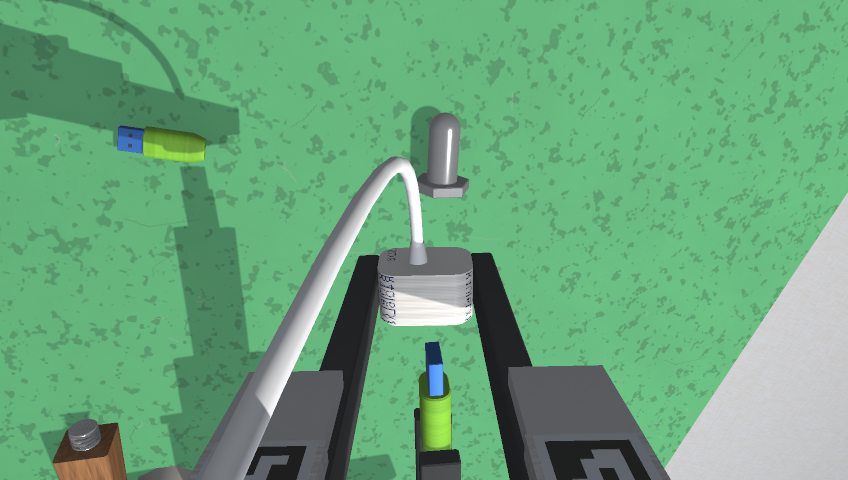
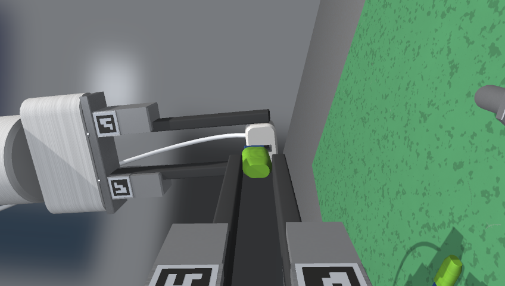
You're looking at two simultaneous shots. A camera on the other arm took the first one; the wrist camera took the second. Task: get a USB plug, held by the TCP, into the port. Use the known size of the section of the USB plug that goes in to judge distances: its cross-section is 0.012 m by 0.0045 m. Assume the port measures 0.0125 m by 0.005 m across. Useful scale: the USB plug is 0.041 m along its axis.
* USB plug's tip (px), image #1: (433, 352)
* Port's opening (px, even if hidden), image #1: (419, 311)
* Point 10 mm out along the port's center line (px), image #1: (420, 339)
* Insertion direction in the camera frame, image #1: [-0.02, -0.92, -0.38]
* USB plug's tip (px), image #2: (254, 148)
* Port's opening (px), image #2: (262, 149)
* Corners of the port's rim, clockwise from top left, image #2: (252, 146), (271, 144), (272, 151), (253, 153)
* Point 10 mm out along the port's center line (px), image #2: (262, 153)
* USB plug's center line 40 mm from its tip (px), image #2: (258, 170)
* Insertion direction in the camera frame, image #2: [-0.01, -0.27, 0.96]
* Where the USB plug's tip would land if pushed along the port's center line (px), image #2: (253, 143)
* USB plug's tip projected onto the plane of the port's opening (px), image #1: (433, 319)

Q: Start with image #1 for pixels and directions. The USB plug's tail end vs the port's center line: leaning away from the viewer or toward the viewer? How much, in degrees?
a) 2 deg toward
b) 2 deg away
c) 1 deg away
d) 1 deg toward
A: b

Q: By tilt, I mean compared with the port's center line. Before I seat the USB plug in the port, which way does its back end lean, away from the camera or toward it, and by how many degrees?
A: Away from the camera, by 2 degrees.

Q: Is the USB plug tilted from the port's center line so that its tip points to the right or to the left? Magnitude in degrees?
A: 0 deg

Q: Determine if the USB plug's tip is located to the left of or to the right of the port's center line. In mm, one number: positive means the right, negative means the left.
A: +4.2

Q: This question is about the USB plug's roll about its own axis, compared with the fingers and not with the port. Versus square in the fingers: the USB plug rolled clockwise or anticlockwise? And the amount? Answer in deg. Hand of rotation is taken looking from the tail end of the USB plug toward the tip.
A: 0 deg

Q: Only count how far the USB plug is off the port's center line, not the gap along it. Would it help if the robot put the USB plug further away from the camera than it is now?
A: Yes

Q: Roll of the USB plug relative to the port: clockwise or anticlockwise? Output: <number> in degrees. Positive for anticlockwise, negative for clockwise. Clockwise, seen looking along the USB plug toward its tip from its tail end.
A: -5

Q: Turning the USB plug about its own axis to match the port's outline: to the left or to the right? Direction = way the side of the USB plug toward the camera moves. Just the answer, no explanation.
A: Left

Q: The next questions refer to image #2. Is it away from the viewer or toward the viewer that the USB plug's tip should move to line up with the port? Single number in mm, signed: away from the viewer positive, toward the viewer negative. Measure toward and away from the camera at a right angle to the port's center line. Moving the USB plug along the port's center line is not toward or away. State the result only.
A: +4.2

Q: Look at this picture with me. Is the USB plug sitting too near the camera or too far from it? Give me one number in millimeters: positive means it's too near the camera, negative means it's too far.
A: +4.2 mm
